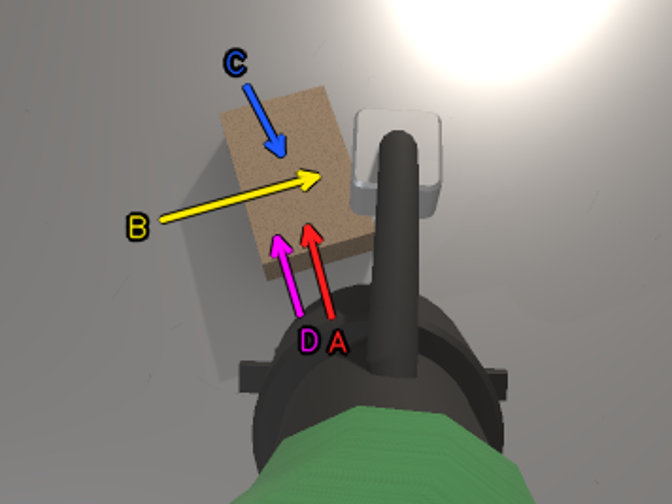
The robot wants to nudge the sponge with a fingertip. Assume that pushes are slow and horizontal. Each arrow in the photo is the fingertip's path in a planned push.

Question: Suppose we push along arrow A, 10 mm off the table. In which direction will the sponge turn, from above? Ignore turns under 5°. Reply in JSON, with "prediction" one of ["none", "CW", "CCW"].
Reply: {"prediction": "none"}
